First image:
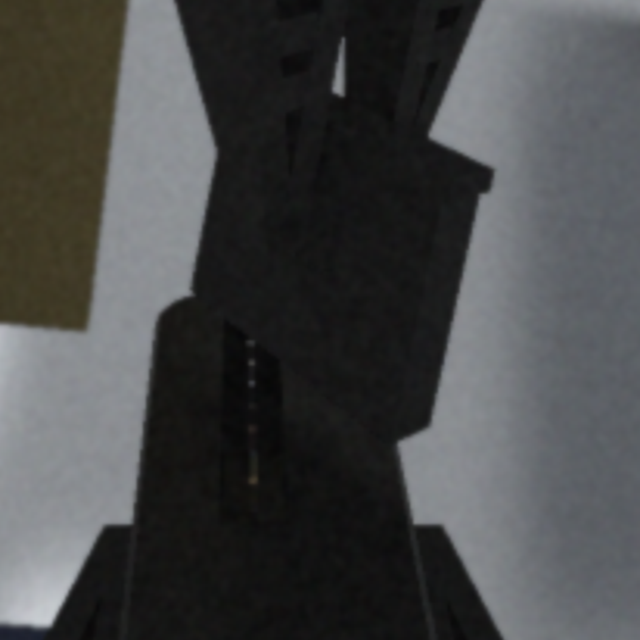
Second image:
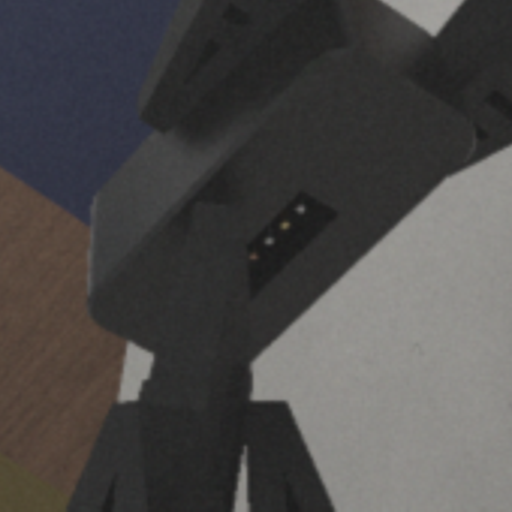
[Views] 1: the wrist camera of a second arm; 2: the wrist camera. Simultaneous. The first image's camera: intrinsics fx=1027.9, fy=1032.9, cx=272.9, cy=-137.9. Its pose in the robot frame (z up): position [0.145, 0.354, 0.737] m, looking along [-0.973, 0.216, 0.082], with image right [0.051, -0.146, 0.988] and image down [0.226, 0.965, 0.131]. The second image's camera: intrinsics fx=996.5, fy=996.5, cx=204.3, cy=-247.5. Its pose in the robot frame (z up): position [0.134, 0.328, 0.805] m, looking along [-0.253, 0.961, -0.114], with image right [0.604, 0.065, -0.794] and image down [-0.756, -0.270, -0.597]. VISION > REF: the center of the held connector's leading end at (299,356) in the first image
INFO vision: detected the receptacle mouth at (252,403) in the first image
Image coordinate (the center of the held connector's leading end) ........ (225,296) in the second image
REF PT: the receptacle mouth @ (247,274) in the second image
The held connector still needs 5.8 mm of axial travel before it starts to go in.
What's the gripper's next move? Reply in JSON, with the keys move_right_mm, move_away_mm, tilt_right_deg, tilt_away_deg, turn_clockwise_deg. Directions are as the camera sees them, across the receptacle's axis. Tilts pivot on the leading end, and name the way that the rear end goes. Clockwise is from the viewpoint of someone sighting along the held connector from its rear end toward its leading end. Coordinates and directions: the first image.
{"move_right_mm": -4.5, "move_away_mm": 0.7, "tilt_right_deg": -11, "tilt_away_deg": -9, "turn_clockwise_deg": 41}

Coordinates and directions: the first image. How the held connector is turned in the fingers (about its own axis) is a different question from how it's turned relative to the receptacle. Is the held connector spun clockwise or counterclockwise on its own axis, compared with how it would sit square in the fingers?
Counterclockwise
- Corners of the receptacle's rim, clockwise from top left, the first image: (223,311), (277,310), (290,524), (219,526)
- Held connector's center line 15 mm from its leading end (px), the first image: (331,203)
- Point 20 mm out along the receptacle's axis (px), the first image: (250,217)
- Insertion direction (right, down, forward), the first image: [0.00, 0.97, 0.23]
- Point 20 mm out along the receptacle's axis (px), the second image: (265,442)
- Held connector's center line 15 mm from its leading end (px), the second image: (199,424)
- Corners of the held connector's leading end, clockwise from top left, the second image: (196,199), (246,205), (253,387), (207,380)
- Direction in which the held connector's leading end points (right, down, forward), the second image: [0.20, -0.34, 0.92]
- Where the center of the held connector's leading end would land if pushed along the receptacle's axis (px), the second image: (222,254)
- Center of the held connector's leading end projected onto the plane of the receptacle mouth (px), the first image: (299,409)

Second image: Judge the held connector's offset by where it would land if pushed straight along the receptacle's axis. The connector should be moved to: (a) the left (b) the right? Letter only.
b

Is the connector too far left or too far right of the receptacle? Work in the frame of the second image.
left

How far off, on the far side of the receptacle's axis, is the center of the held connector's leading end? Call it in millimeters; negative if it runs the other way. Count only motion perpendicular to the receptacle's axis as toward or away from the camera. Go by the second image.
-3.7

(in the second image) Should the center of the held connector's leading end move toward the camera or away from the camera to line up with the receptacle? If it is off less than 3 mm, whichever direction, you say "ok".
Away
